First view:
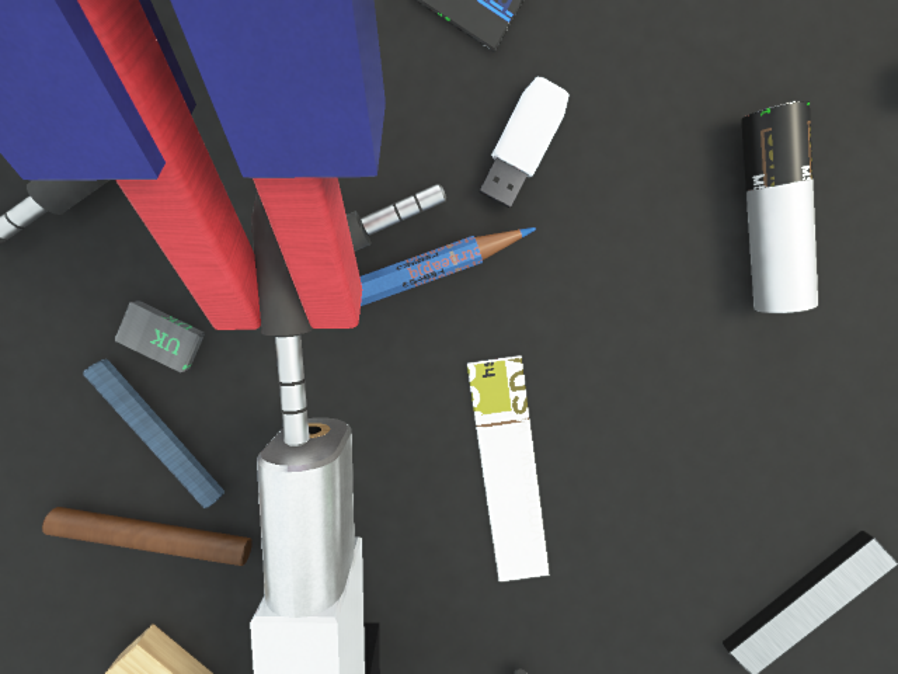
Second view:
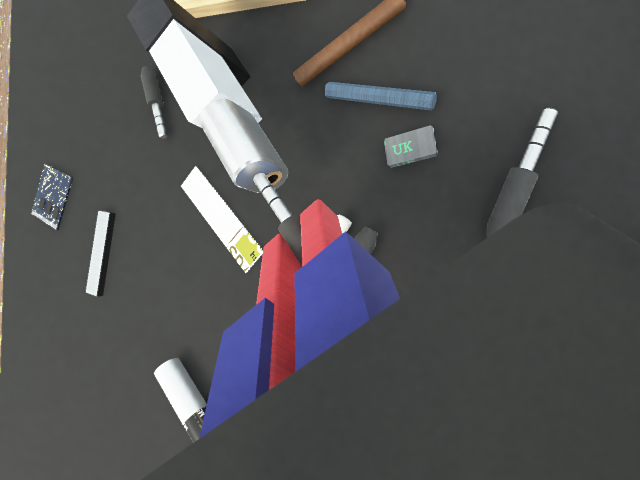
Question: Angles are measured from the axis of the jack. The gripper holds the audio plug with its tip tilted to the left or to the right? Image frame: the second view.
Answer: The tip is tilted to the left.
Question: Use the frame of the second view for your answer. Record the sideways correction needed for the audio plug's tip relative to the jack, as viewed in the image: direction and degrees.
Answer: Right, 2.4°
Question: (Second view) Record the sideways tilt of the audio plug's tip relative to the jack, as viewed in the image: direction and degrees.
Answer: Left, 2.4°
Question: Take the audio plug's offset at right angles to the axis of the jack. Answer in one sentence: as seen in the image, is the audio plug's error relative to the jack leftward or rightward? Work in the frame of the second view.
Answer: Its error is leftward.
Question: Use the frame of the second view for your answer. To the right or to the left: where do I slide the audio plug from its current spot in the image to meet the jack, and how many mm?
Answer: To the right, 5.1 mm
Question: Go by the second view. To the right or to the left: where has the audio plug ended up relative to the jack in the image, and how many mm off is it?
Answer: To the left, 5.1 mm
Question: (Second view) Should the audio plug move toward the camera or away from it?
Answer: away
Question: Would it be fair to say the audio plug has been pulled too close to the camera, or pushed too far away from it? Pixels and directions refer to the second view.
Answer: pulled
